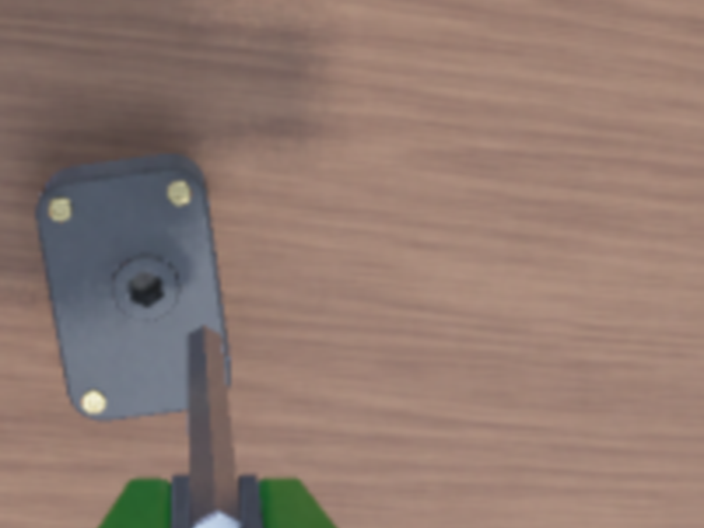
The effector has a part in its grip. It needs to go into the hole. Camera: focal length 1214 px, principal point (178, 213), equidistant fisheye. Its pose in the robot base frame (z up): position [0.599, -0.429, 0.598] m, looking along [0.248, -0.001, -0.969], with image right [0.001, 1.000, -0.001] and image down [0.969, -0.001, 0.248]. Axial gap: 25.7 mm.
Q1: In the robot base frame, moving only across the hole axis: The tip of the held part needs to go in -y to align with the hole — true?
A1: yes
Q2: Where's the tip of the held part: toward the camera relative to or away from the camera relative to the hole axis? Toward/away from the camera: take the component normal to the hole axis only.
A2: away
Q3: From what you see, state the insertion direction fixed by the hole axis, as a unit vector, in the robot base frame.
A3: [0.00, 0.00, -1.00]
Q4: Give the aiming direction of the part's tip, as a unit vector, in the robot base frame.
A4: [0.04, 0.00, -1.00]
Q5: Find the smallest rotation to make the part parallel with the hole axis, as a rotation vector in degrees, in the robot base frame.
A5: [0, 3, 0]
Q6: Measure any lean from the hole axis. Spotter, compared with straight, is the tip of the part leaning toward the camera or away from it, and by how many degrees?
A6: Away from the camera, 2.5°
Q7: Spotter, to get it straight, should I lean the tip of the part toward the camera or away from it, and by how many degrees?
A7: Toward the camera, 2.5°
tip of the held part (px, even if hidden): (203, 343)
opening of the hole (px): (145, 289)
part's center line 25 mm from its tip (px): (206, 391)
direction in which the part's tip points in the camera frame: [0.00, -0.21, 0.98]
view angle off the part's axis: 18.0°
